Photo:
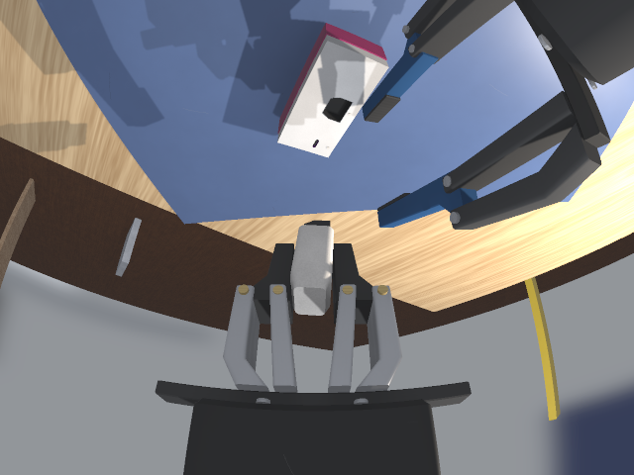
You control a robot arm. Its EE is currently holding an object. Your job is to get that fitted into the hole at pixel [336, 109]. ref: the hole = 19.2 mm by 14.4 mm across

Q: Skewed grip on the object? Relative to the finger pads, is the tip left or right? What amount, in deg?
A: Right, 4°
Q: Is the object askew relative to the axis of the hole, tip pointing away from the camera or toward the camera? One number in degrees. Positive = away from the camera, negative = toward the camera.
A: 21
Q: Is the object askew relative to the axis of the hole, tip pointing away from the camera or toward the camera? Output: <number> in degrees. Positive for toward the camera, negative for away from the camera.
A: -21
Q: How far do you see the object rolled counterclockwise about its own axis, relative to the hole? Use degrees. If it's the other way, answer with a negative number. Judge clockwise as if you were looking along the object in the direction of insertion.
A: 23
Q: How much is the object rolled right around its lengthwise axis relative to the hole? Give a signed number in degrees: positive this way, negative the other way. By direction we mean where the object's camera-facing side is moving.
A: -23
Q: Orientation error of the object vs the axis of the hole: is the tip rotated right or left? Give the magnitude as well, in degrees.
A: Right, 3°
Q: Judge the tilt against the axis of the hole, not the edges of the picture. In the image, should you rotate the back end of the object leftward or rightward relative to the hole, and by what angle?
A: Rightward, 3°
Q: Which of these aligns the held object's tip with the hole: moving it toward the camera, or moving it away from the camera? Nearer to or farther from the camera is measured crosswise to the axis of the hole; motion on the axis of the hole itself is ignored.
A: Toward
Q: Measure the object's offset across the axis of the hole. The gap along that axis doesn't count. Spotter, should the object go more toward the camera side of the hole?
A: Yes
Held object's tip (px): (317, 233)
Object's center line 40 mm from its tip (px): (311, 287)
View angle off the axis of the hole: 36°
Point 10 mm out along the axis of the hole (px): (337, 117)
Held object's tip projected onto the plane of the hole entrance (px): (317, 132)
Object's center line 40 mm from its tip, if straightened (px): (317, 303)
